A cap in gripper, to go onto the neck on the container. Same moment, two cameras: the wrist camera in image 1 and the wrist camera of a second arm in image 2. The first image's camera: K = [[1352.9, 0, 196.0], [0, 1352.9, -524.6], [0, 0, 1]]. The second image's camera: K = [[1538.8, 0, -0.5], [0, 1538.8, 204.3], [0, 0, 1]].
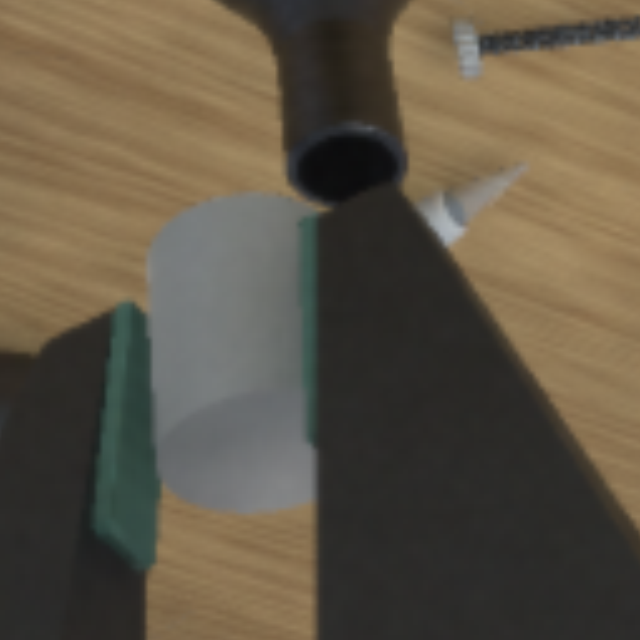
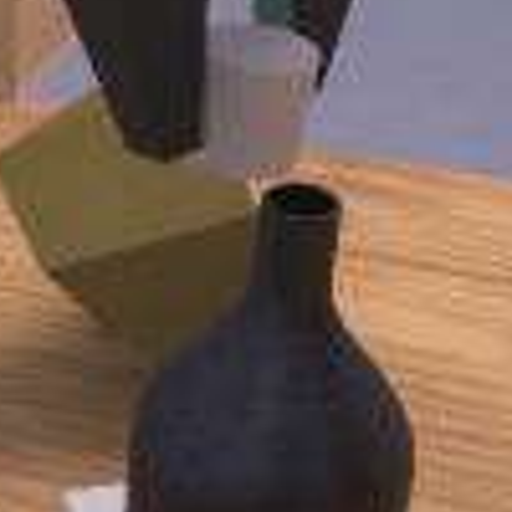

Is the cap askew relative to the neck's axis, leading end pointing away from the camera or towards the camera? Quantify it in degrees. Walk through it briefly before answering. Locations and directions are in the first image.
If it were straight, the cap would be seen about 56° from end-on
It's seen about 57° from end-on
Its rear end leans 57 - 56 = 1° away from the camera, so its leading end points towards the camera
Final answer: 1° towards

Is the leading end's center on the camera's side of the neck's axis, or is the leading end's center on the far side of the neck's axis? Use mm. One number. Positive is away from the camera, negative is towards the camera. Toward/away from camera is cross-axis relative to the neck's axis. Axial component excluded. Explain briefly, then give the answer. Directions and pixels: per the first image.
The first image: leading end at (242, 252), neck at (347, 169)
The second image: leading end at (238, 152), neck at (301, 200)
Let g be the gap along the axis, d the offset away from the first image's camera, and s the offset to the right in the first image
s ≈ -10.1 mm
In the first image it looks 5.6 mm out along the axis: 0.8 g + 0.6 d + 0.03 s = 5.6
In the second image it looks 5.5 mm out along the axis: 0.88 g - 0.42 d + 0.21 s = 5.5
Solving: g = 8.2 mm, d = -1.0 mm
Final answer: -1.0
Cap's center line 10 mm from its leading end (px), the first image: (255, 371)
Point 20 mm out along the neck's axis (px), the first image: (375, 393)
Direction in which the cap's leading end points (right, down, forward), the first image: [-0.08, -0.45, 0.89]
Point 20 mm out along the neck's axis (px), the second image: (317, 71)
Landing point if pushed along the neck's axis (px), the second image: (232, 204)
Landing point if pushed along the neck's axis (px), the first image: (238, 169)
